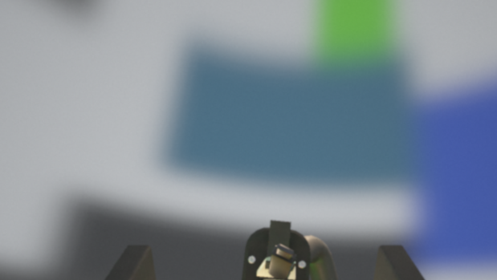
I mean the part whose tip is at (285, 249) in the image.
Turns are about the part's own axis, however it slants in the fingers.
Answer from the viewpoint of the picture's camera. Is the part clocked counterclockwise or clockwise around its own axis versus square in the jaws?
clockwise
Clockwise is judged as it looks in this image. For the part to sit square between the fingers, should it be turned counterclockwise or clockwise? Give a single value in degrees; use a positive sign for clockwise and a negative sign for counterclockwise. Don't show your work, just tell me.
-22
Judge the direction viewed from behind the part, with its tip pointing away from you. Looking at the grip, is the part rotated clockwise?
no
